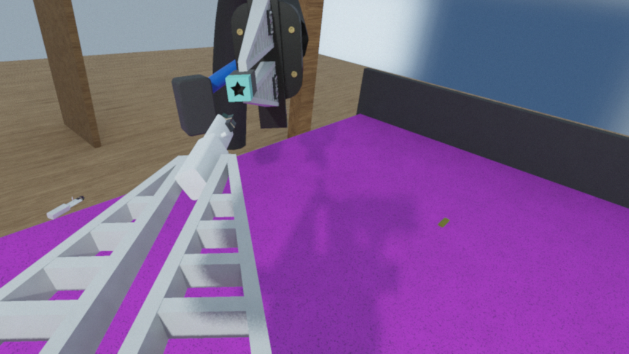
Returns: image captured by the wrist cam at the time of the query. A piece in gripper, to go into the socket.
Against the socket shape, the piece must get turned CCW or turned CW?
CW

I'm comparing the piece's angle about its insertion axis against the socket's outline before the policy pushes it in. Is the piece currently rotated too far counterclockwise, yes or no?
Yes.

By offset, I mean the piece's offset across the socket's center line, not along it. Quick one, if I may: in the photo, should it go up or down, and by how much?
Up, 8 mm

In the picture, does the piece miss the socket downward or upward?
It misses downward in the picture.

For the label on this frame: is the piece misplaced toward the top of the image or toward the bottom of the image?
Bottom

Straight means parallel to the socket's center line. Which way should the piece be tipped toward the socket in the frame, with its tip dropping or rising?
dropping

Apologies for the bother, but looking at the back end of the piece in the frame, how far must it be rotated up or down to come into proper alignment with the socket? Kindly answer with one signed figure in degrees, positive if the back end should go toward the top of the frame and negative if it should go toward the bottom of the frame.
+6.1°

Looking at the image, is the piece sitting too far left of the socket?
Yes

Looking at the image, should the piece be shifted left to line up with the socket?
No

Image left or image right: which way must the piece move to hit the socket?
Image right
